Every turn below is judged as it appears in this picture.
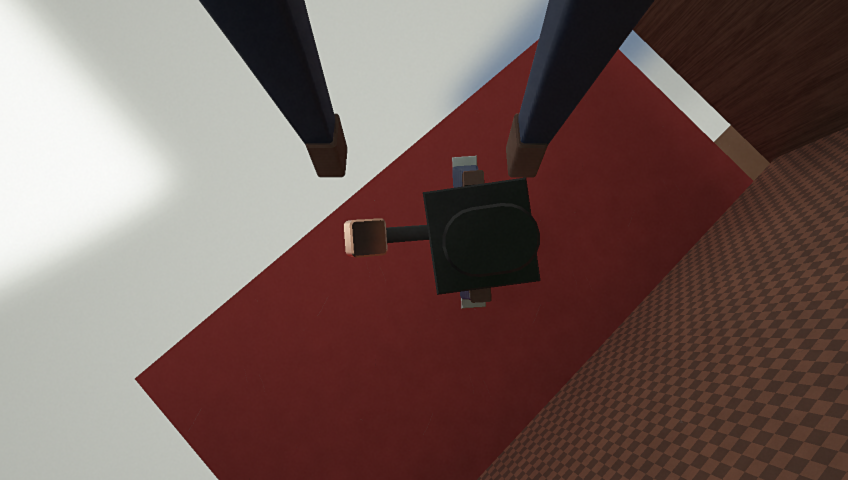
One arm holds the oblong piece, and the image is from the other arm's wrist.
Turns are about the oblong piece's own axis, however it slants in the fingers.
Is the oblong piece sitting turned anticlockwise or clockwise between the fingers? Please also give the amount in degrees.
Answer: anticlockwise, 4°
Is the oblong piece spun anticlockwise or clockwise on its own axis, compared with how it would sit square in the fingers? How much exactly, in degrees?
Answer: anticlockwise, 4°
